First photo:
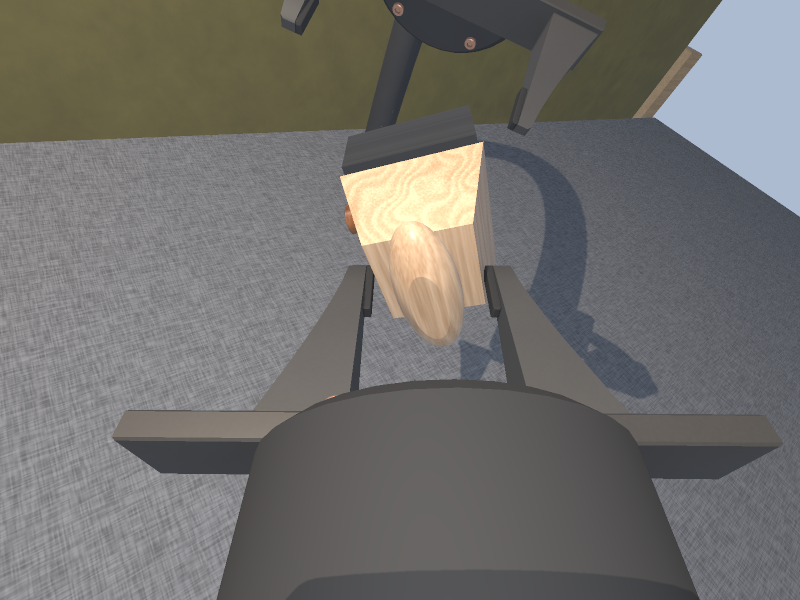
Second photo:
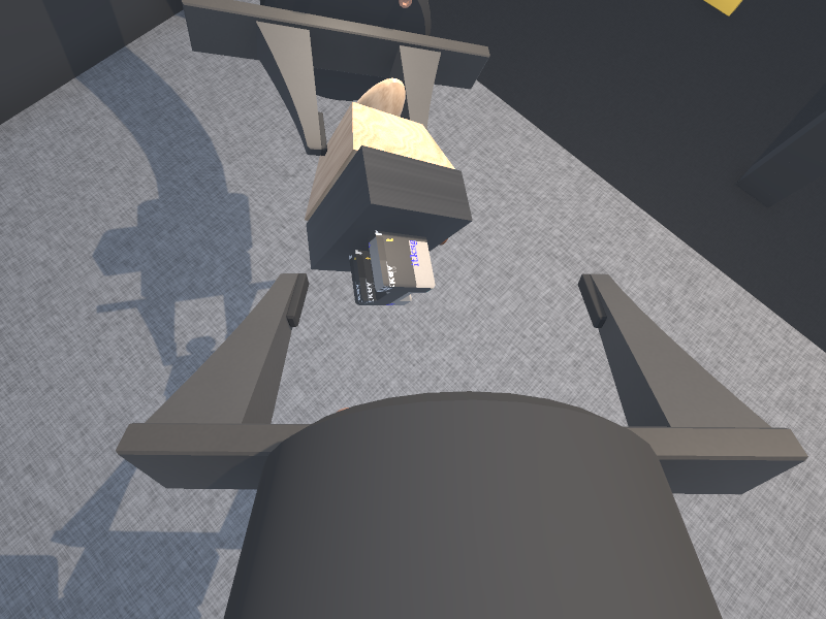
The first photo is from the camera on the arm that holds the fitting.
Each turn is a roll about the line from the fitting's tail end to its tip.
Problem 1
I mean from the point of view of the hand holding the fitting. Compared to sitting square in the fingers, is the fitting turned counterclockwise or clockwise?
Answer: Counterclockwise

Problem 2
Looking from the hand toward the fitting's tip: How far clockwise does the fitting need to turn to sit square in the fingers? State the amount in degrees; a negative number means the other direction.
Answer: 14

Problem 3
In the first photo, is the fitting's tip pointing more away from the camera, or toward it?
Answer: Away

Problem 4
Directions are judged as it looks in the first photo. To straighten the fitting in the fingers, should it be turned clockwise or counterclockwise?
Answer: Clockwise
